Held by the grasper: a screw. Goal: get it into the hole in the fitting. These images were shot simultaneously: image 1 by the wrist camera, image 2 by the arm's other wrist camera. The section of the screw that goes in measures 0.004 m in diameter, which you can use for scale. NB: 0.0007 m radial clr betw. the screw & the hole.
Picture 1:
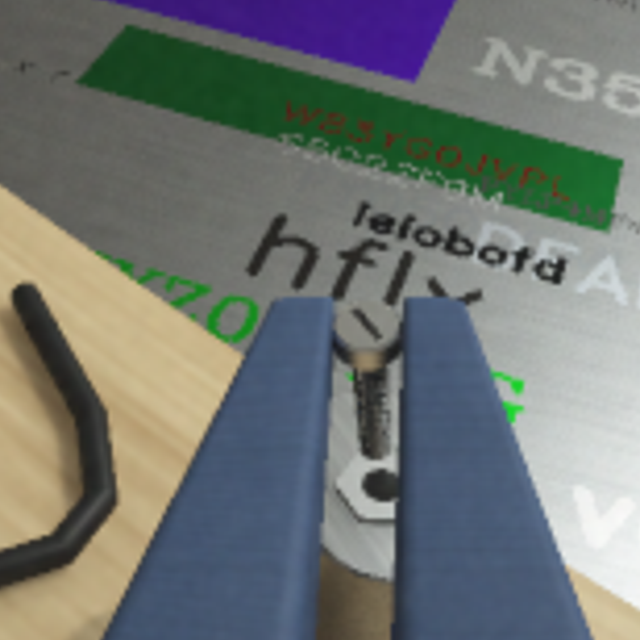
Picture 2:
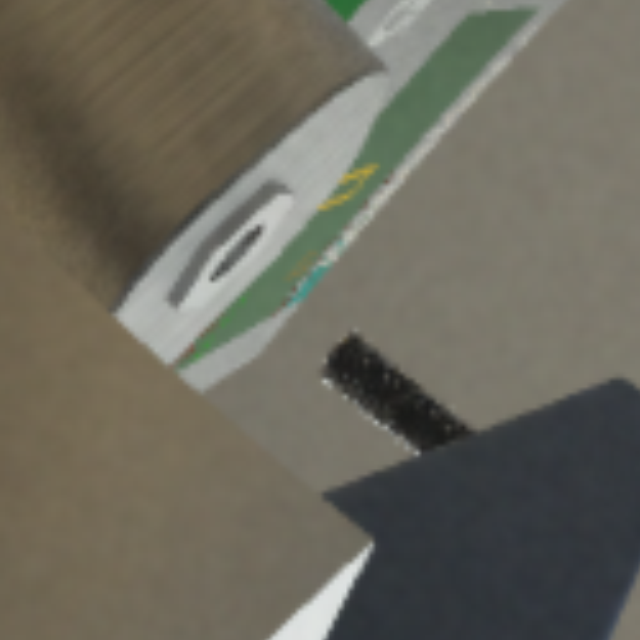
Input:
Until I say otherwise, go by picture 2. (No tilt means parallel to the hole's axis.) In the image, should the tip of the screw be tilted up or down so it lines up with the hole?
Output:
up
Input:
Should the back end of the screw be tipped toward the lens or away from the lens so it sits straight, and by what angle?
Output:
Away from the lens, 9.0°
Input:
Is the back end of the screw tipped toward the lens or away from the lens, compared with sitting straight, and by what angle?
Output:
Toward the lens, 9.0°
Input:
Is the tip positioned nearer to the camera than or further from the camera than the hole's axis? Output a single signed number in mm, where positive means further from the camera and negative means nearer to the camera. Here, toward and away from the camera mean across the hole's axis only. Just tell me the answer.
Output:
-3.4
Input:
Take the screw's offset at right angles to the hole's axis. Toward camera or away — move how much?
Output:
3.4 mm away from the camera.
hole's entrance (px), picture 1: x=382, y=485
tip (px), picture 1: x=375, y=448
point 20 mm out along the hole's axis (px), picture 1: x=405, y=377
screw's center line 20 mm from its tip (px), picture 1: x=367, y=336
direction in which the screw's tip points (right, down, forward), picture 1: [0.00, 0.76, 0.65]
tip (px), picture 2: x=337, y=353
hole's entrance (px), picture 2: x=237, y=252
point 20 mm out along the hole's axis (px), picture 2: x=444, y=460
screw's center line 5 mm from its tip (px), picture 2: x=394, y=400
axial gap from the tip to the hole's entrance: 10.1 mm
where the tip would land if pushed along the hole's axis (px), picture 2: x=232, y=244
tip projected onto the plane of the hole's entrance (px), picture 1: x=365, y=500
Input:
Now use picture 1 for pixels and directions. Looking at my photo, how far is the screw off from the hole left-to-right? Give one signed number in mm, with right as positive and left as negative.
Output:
-1.8 mm
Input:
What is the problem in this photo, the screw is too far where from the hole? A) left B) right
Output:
A
